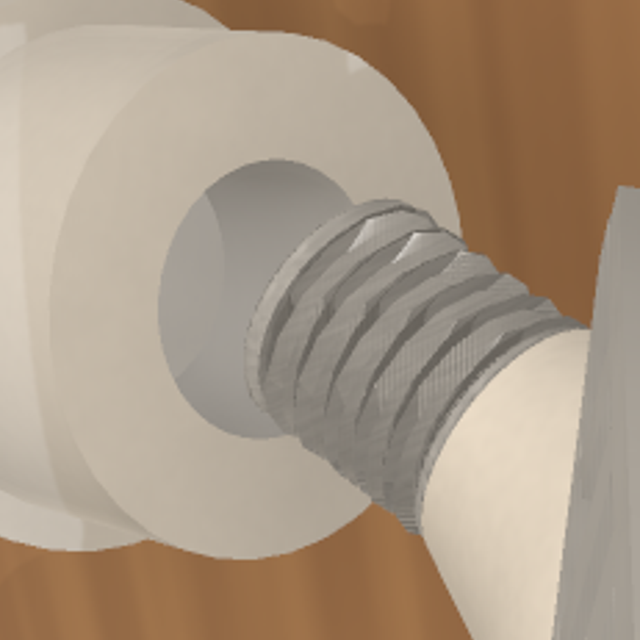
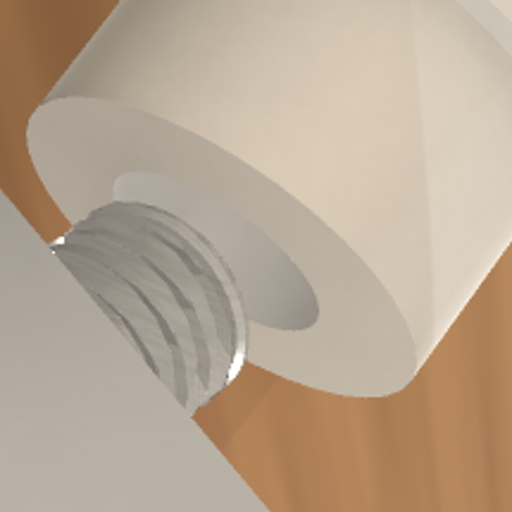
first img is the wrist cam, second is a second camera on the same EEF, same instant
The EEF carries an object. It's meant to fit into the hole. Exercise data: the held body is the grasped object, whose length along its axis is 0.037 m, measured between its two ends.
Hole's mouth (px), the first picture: (272, 300)
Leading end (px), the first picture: (334, 306)
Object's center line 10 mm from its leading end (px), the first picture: (489, 423)
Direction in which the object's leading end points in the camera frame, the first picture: [-0.71, -0.55, 0.45]
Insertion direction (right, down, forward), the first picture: [-0.70, -0.17, 0.69]
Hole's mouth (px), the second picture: (213, 252)
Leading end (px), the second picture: (163, 297)
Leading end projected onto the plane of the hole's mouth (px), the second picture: (201, 246)
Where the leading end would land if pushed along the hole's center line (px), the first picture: (285, 298)

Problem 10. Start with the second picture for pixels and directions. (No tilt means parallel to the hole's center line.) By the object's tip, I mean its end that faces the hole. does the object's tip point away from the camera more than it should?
yes

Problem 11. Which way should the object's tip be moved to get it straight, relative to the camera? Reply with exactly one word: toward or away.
toward

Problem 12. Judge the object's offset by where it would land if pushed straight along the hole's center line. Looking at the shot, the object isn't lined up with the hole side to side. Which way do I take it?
Right

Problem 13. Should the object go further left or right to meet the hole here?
right

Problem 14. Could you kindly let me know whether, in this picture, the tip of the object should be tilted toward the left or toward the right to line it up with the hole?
The tip should be tilted toward the left.

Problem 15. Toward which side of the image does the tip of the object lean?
Right

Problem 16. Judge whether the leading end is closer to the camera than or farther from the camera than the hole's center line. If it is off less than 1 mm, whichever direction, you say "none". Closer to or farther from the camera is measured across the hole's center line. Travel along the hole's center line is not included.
none
